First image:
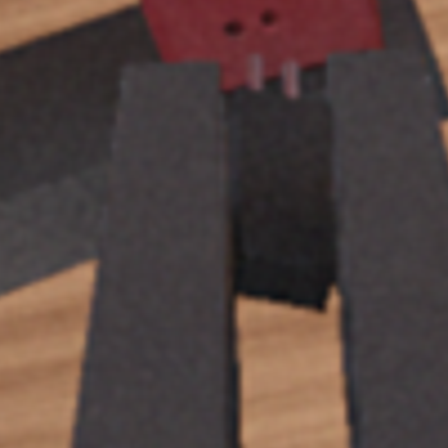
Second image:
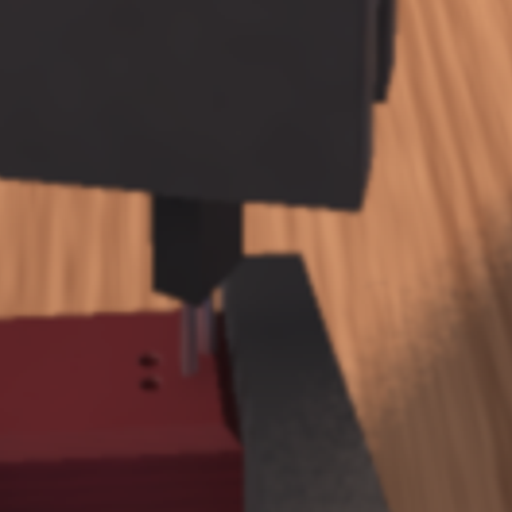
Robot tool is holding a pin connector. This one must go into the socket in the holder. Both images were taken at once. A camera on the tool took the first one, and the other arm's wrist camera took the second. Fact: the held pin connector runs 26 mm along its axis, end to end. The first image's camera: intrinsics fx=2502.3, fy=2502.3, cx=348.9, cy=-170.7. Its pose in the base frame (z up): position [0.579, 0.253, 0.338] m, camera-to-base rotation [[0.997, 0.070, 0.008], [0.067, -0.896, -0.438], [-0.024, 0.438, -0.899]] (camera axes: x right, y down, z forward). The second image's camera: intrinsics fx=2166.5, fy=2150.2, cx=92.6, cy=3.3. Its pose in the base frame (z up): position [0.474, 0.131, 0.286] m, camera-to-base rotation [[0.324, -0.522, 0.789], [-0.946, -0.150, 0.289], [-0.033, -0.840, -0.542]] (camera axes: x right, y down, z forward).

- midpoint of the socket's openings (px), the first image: (251, 25)
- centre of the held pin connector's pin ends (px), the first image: (272, 63)
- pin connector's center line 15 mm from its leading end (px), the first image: (279, 183)
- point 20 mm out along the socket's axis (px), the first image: (258, 182)
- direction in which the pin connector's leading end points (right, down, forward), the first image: [-0.06, -0.43, 0.90]
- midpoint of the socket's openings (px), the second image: (150, 371)
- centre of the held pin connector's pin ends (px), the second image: (198, 361)
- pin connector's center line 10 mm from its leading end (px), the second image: (198, 235)
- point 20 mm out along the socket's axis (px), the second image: (142, 110)
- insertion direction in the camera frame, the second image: [0.04, 0.88, 0.47]
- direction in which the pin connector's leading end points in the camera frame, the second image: [0.02, 0.88, 0.47]
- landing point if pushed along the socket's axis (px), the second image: (198, 364)
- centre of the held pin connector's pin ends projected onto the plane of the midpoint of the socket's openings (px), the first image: (272, 61)
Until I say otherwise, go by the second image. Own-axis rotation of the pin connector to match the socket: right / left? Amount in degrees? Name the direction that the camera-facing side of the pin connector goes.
right, 32°
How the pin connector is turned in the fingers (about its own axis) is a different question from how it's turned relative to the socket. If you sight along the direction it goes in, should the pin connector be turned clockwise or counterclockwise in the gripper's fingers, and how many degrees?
Counterclockwise, 17 degrees
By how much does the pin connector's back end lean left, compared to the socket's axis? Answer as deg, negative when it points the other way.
-1
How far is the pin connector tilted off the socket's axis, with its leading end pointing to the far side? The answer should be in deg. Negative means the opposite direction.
0
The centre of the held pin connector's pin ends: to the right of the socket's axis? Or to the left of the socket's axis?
right
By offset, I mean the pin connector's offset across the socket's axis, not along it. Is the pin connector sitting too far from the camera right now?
Yes
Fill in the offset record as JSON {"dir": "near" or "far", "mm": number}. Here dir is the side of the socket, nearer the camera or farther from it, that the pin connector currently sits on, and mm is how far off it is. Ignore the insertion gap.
{"dir": "far", "mm": 0.6}
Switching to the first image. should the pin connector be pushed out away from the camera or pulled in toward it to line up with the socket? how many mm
pulled in toward the camera, 3.0 mm
